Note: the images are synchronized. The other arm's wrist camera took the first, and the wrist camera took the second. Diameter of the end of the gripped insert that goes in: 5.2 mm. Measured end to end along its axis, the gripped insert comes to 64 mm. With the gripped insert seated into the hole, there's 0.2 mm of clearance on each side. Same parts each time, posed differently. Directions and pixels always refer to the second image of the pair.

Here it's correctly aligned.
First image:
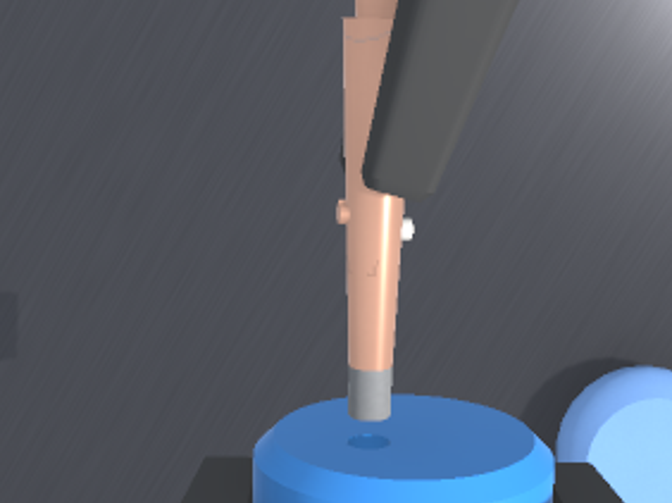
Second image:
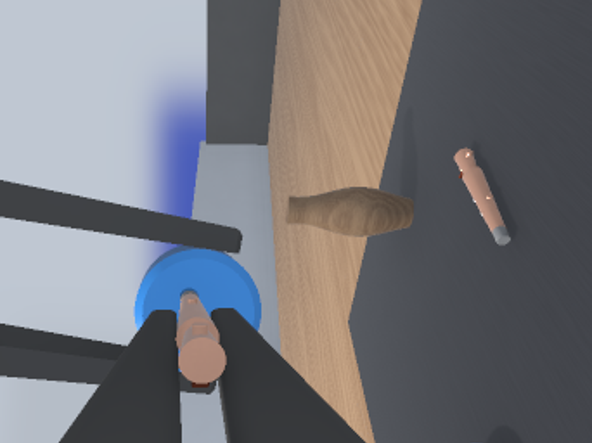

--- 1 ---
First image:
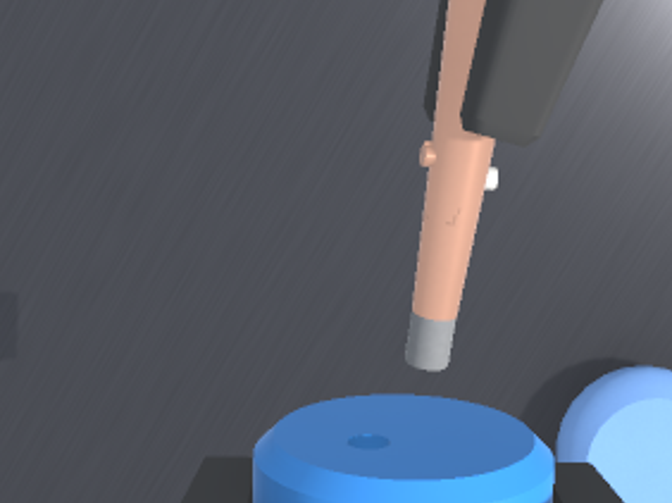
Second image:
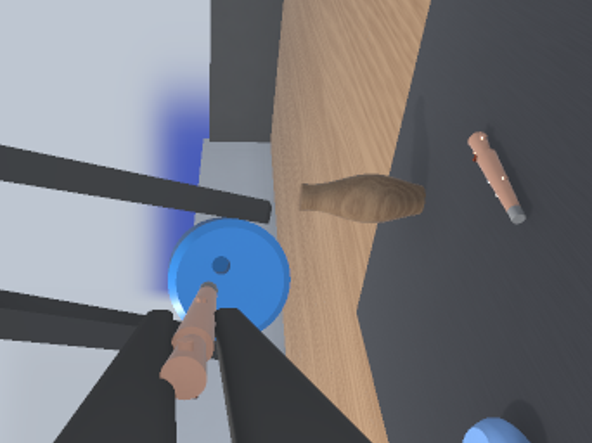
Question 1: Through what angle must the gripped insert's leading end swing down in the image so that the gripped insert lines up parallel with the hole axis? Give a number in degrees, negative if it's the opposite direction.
5
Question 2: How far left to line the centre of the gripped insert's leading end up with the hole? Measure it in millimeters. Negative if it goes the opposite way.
-4.5
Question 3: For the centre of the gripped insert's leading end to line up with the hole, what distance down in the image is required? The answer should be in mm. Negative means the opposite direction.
-5.8
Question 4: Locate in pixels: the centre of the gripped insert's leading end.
(208, 290)
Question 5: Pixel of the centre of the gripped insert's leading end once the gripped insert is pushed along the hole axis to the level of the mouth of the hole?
(206, 284)
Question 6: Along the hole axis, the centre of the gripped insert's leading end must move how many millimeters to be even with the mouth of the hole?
11.1 mm

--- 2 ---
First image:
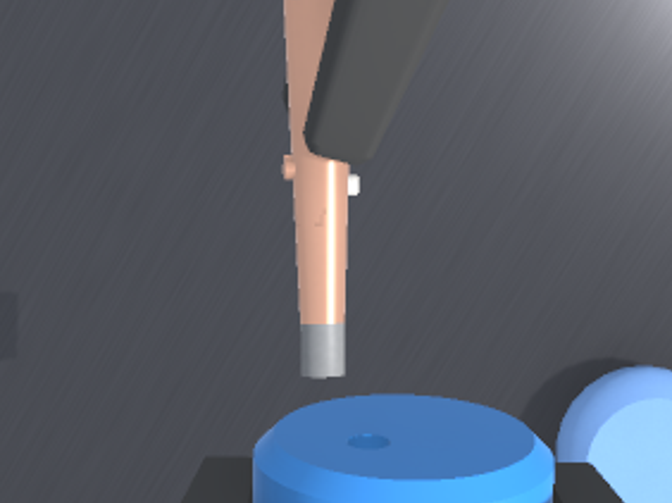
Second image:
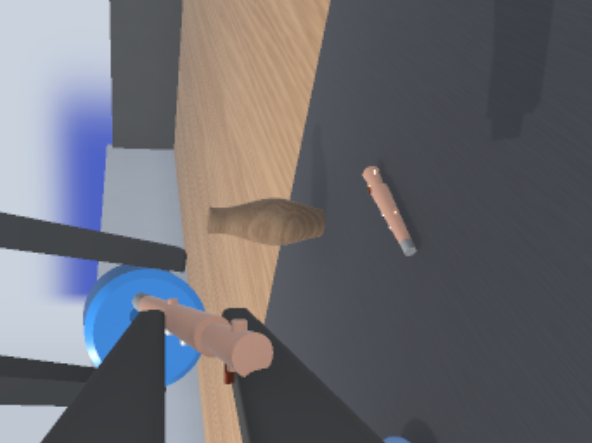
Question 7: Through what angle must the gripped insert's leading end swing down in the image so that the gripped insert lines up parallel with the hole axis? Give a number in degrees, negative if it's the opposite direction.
0
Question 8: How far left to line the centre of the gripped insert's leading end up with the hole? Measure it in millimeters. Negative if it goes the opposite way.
-0.2
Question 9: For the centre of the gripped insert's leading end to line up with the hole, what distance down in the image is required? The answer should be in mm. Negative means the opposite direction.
5.8
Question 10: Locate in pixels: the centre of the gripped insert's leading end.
(141, 301)
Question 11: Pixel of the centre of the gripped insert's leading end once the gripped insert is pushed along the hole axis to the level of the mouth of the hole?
(137, 297)
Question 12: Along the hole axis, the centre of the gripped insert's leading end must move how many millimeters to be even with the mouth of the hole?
8.6 mm
